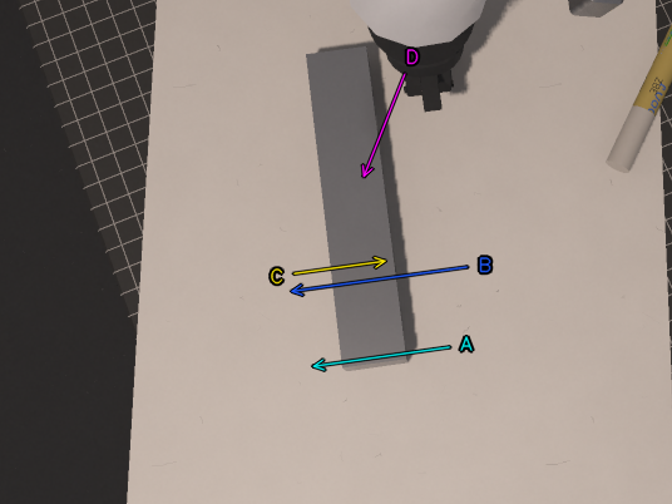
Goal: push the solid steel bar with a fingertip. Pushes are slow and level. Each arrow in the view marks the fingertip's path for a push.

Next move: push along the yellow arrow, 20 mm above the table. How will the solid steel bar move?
It slides, and turns counterclockwise by about 25° (seen from above).
